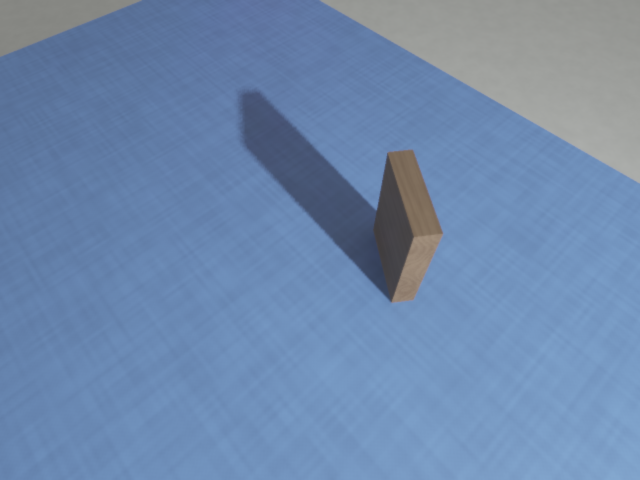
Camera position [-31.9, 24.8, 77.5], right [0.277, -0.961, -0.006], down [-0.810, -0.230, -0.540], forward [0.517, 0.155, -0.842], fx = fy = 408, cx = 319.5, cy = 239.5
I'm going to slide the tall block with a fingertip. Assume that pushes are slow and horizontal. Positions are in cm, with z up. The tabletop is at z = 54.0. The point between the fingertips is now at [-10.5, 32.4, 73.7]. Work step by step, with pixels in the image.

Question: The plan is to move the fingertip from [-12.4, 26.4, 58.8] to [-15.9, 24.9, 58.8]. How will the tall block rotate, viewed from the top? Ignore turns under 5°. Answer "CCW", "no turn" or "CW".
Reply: Center of mass: [401, 231]
Path: [381, 143] to [396, 189]
The line of the push goes through the center of mass.
That leaves almost no lever to turn it.
Answer: no turn
